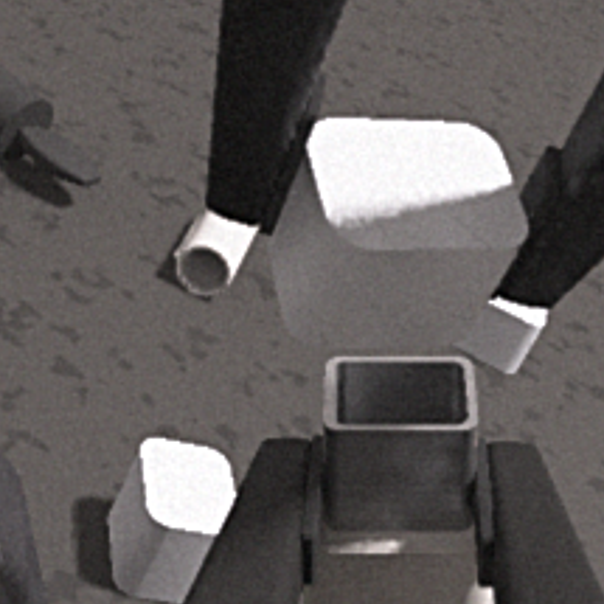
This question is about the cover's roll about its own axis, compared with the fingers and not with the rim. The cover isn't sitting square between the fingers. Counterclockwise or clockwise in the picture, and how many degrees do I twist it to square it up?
Clockwise, 21°
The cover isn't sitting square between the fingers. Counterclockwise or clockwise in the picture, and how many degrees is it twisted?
Counterclockwise, 21°
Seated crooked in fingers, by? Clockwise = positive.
-21°
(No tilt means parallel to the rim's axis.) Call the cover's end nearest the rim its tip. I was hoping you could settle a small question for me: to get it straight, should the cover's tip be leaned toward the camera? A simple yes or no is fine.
Yes
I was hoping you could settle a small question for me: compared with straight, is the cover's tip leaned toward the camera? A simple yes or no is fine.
No
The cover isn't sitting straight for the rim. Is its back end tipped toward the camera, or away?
Toward
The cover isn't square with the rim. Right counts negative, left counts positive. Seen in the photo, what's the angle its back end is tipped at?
-17°
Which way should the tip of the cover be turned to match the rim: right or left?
Right
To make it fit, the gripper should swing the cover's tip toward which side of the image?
Right
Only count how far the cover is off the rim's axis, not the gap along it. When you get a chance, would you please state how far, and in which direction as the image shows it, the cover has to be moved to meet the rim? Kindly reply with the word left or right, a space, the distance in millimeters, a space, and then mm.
right 3.7 mm
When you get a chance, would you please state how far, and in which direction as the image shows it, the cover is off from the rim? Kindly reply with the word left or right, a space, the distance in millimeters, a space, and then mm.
left 3.7 mm
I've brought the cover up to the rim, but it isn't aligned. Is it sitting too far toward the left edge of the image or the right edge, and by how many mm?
The left edge, 3.7 mm
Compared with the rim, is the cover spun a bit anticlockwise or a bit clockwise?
anticlockwise
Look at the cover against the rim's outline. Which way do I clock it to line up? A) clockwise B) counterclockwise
A
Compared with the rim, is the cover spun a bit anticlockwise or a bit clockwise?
anticlockwise
